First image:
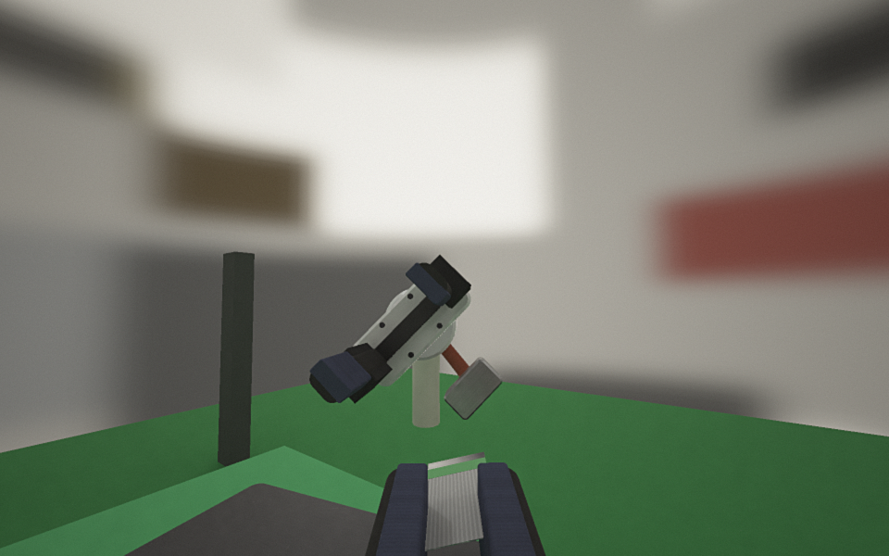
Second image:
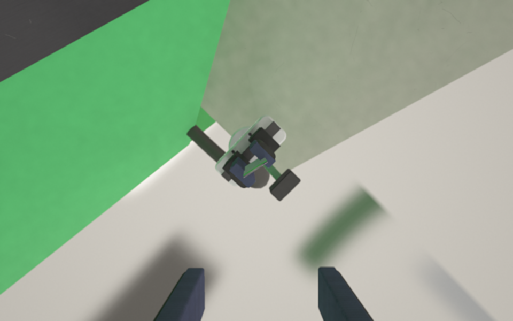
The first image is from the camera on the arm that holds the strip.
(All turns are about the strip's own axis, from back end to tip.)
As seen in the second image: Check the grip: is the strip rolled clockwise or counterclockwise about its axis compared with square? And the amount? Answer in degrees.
Clockwise, 12°
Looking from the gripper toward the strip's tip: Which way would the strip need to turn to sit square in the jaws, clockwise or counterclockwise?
Clockwise
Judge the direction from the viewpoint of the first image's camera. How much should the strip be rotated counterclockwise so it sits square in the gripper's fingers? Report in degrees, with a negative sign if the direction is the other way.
-12
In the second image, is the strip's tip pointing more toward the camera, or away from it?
Toward
